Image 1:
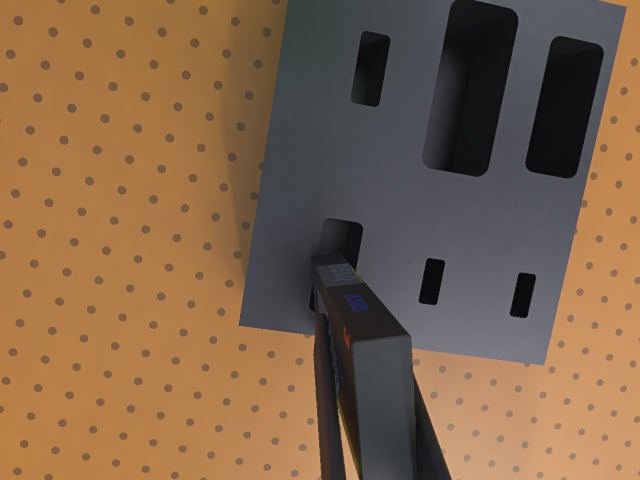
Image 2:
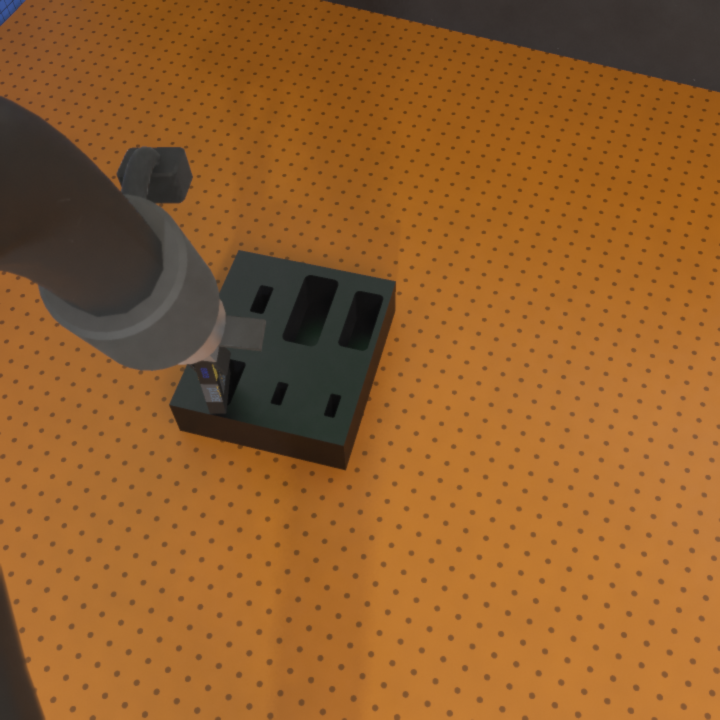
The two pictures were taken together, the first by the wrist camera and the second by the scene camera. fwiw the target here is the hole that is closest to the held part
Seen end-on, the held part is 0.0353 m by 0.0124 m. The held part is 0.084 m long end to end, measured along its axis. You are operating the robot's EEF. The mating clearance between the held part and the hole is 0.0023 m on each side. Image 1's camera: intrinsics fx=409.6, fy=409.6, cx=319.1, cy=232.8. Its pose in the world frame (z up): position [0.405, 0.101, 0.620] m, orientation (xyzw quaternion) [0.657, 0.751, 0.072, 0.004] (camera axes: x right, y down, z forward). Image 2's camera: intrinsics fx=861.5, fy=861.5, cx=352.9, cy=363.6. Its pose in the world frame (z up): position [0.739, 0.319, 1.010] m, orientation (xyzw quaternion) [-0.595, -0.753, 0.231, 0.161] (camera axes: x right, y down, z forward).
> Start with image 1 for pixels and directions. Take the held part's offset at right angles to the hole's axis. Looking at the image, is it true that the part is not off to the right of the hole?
Yes
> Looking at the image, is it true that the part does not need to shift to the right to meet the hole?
No
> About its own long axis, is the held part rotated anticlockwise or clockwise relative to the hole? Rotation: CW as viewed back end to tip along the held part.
Anticlockwise
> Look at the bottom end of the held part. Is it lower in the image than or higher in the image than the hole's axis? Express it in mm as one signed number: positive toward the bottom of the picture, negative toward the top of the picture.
+11.4
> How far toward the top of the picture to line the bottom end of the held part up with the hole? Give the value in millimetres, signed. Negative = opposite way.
+11.4
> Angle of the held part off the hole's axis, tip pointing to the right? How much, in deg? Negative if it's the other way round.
-1.9
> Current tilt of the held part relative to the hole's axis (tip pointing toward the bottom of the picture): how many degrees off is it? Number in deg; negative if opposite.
-2.2
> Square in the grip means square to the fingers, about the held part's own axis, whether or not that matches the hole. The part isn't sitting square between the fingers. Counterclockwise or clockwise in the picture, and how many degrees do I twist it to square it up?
Clockwise, 7.9°
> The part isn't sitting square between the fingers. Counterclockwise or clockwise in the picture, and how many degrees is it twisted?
Counterclockwise, 7.9°
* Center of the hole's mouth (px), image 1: [336, 267]
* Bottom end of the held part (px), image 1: [329, 296]
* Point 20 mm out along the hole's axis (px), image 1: [342, 278]
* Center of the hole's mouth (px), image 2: [227, 381]
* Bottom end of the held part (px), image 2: [220, 392]
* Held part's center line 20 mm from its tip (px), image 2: [216, 379]
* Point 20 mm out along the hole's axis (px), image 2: [223, 367]
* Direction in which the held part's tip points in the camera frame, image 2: [0.00, 0.50, 0.86]
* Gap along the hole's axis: 2.5 mm
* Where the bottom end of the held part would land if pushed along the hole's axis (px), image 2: [220, 394]
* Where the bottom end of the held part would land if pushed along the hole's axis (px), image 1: [328, 294]
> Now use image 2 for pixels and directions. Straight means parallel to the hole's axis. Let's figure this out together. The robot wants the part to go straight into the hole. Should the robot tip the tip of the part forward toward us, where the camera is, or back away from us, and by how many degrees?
Forward toward us, 2.8 degrees.
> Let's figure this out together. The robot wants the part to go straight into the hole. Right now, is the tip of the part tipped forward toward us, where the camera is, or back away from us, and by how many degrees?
Back away from us, 2.8 degrees.
